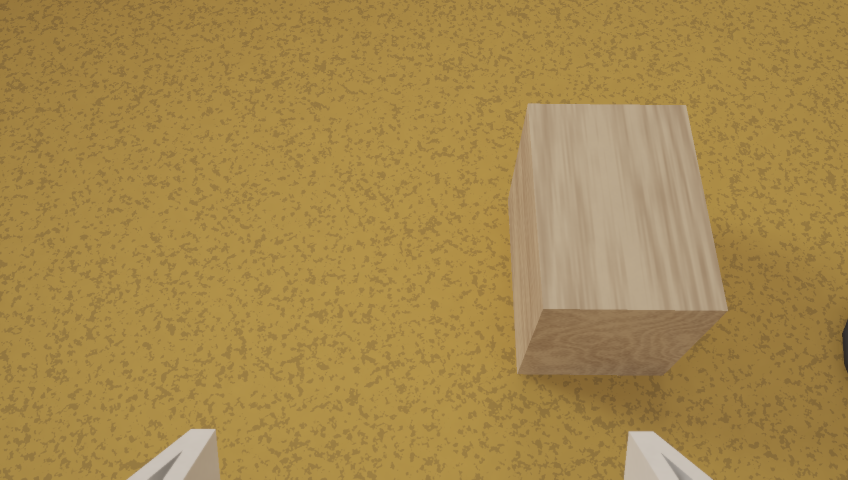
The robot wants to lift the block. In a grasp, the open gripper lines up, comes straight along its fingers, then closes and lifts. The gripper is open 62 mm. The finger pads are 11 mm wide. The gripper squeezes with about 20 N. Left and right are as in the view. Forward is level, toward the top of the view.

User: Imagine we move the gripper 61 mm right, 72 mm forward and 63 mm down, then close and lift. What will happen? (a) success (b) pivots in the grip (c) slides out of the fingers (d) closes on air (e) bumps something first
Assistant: d

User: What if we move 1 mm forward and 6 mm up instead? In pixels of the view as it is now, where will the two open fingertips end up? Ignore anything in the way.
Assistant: [208, 442] and [635, 444]

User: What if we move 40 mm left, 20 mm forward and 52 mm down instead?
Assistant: [112, 413] and [382, 414]

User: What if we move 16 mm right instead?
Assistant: [320, 457] and [727, 460]

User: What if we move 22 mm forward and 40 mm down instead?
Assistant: [278, 390] and [565, 392]
